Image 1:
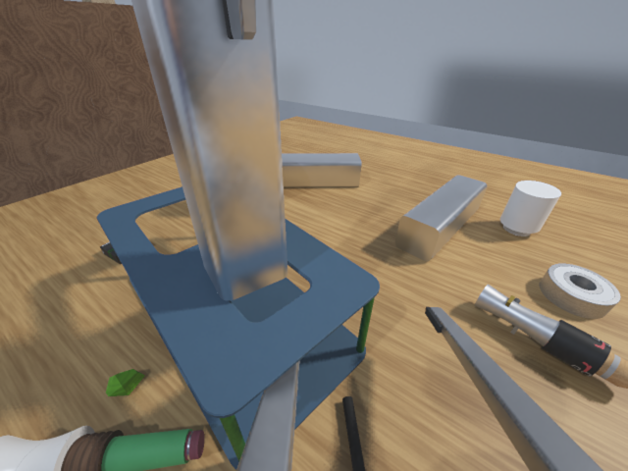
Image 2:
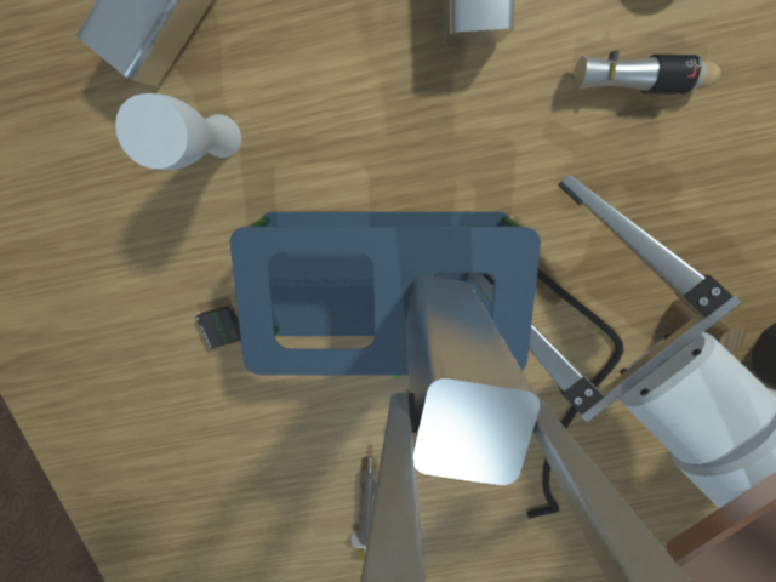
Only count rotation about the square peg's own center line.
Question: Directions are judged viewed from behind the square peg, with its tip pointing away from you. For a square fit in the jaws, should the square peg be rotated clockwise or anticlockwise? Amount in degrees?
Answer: 9° anticlockwise
